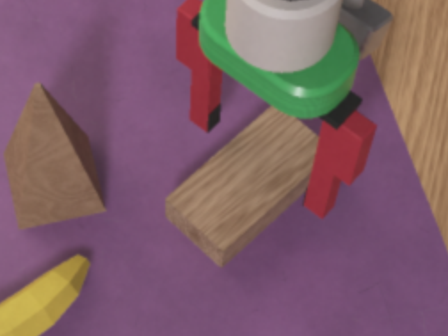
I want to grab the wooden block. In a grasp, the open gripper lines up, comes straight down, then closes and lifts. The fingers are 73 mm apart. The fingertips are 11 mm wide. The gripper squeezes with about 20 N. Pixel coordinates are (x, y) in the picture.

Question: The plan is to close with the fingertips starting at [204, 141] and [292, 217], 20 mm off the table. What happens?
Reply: It's held firmly, and lifts cleanly.
